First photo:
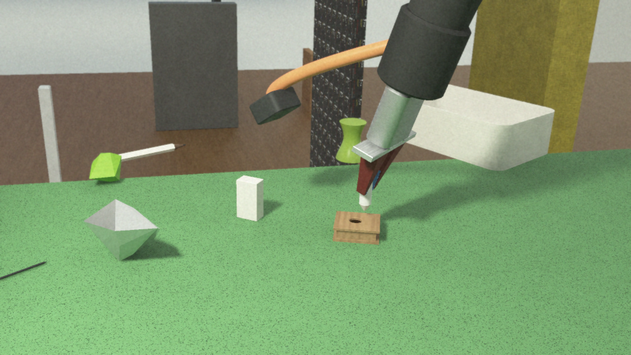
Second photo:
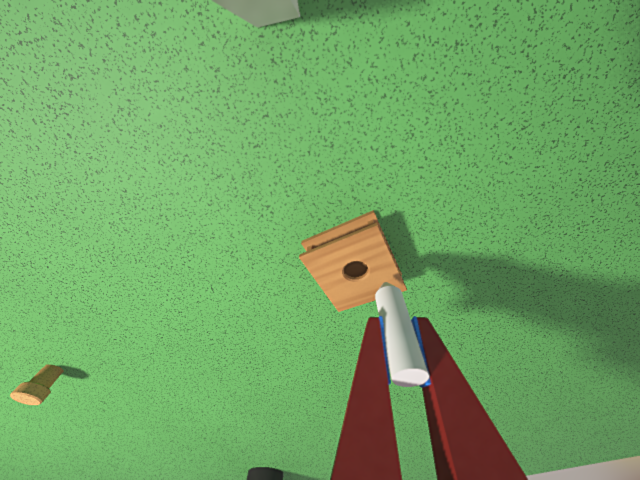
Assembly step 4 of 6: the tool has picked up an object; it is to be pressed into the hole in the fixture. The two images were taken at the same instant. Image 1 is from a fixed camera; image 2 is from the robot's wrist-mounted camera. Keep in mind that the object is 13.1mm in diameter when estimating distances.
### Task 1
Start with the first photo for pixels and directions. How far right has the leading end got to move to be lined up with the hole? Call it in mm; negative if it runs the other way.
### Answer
-9

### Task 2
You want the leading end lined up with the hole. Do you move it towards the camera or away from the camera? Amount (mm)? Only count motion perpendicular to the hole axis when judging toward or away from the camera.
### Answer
Towards, 12 mm

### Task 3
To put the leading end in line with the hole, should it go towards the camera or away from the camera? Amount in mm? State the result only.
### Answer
Towards, 12 mm
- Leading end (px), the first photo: (364, 210)
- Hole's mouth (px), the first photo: (355, 220)
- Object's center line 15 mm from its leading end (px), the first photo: (365, 197)
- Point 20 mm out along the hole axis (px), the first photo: (356, 202)
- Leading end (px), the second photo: (385, 284)
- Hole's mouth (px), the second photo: (356, 271)
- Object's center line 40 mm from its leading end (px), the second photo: (404, 357)
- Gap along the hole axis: 7 mm
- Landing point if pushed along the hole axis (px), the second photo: (383, 275)
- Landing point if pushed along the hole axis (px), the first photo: (364, 215)
